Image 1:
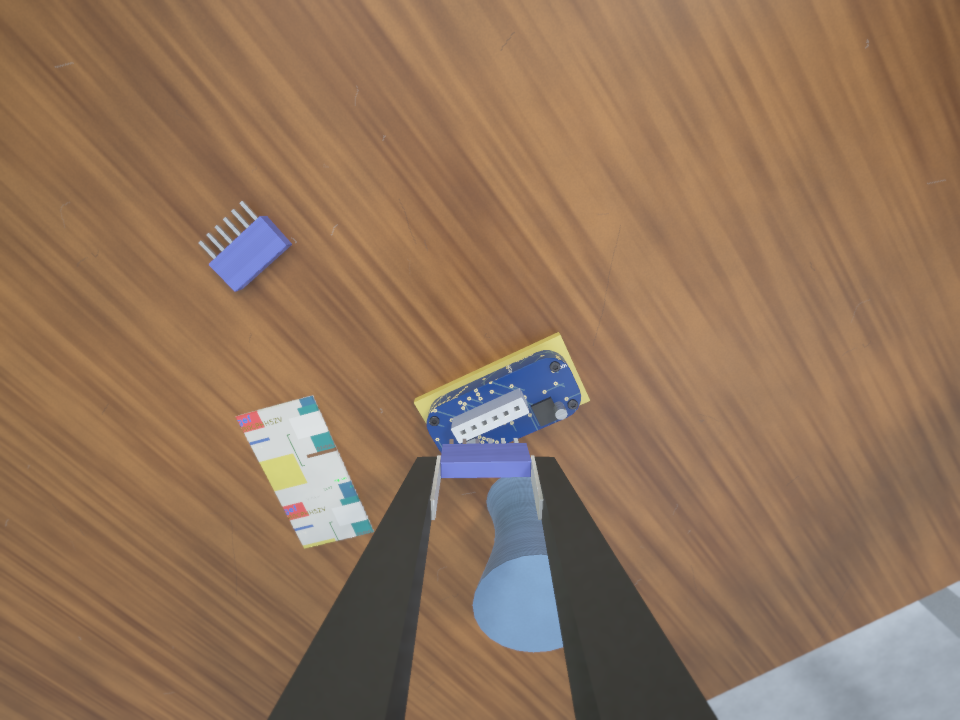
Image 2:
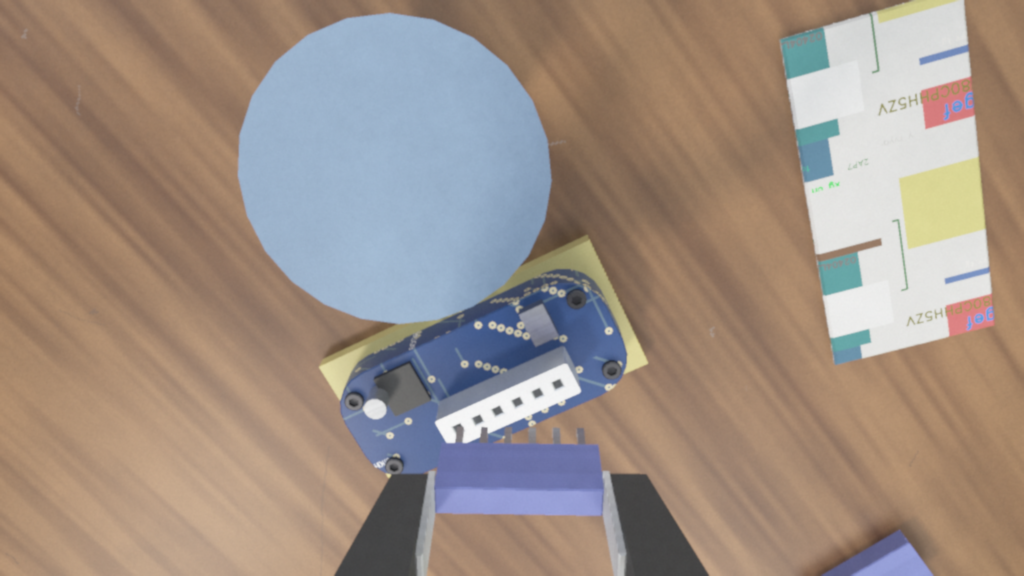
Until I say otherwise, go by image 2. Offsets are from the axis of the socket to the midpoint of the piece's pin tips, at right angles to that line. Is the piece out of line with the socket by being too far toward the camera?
Yes
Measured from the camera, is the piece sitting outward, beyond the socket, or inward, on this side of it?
Inward
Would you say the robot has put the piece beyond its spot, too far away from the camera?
No
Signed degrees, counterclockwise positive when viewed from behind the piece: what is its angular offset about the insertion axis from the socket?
-26.3
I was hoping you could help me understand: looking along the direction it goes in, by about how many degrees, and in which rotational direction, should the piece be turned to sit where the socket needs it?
26.3° counterclockwise
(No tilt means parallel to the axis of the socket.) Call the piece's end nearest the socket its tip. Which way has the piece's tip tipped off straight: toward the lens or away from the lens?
Toward the lens, by 4.6°.
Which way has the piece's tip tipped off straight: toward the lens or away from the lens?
Toward the lens, by 4.6°.
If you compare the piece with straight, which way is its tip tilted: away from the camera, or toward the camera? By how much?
Toward the camera, 4.6 degrees
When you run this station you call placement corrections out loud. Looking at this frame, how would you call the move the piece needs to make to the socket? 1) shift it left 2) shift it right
1
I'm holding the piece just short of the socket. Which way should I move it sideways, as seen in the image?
Left.
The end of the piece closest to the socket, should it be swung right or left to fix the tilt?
It should be swung left.
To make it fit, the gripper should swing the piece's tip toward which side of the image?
Left
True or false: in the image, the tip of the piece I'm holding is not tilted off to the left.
True
